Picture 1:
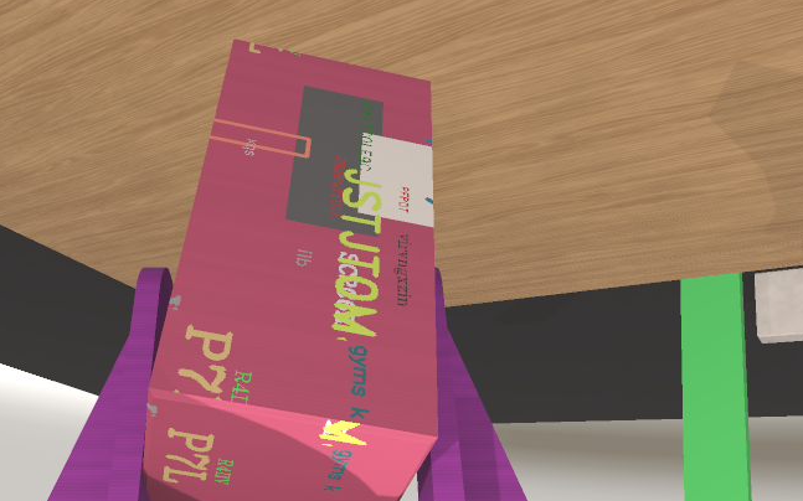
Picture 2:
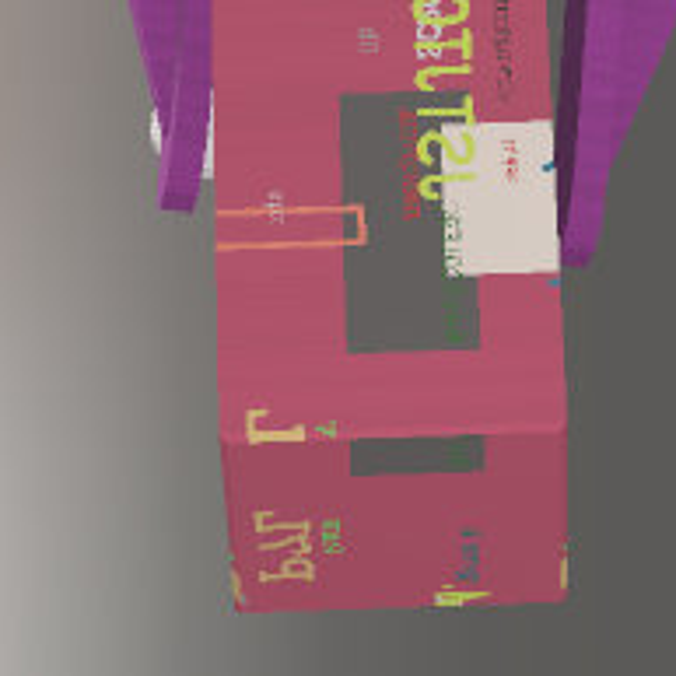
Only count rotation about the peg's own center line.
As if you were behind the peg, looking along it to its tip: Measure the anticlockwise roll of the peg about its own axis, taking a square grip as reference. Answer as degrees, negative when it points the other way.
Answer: -11
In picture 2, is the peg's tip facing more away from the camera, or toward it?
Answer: toward
